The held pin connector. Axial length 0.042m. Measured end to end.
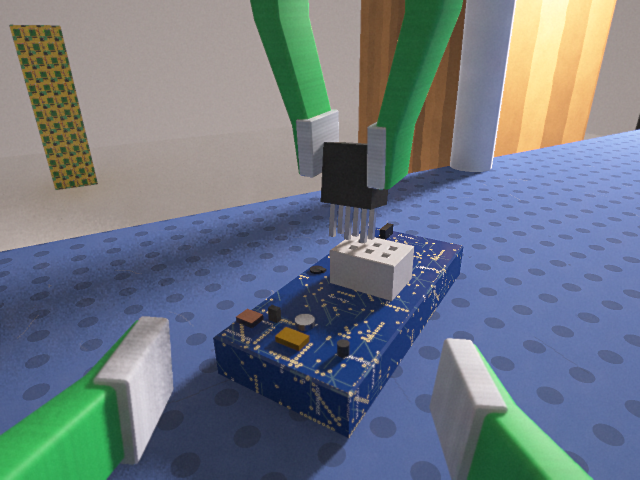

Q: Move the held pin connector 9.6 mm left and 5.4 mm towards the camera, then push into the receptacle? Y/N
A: No. That move goes the wrong way. Tilt the held pin connector's top 3 degrees left and 9 degrees towards the camera, pivoting on its tip. Move the held pin connector 9.6 mm right and 5.4 mm towards the camera. Then guide it straight in.
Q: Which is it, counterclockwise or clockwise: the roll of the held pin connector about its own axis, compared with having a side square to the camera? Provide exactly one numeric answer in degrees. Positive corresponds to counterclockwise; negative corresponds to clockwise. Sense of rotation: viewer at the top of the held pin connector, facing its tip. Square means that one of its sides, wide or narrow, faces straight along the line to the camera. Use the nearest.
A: -27
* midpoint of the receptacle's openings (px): (372, 247)
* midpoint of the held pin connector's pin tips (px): (351, 237)
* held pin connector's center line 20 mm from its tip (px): (354, 194)
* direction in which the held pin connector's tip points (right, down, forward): [-0.05, 0.97, 0.26]
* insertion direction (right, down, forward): [0.02, 0.91, 0.41]
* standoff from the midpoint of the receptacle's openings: 2.4 mm
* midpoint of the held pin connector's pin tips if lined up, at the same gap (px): (372, 242)
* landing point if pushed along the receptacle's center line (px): (351, 242)
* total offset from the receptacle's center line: 11.0 mm
